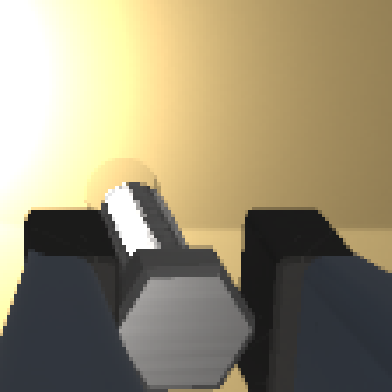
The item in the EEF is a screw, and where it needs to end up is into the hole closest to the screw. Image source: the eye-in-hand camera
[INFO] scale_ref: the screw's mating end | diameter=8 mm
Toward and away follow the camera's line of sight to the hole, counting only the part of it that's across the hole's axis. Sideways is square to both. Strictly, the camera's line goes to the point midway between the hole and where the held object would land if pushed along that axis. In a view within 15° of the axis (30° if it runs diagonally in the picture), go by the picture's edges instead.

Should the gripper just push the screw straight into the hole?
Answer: Yes. It's lined up and straight, so push it straight in.
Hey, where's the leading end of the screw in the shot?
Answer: (133, 213)
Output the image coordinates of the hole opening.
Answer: (122, 192)
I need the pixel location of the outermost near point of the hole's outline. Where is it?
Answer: (108, 159)
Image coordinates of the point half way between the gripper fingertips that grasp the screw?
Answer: (169, 288)
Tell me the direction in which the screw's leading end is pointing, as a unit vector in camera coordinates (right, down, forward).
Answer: [0.00, -0.30, 0.95]
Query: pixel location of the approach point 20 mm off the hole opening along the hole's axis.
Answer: (144, 244)
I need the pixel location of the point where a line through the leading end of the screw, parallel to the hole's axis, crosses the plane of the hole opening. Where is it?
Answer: (122, 189)
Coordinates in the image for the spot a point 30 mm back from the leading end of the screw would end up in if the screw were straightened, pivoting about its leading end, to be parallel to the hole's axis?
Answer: (172, 306)
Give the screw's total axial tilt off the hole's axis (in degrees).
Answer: 0°
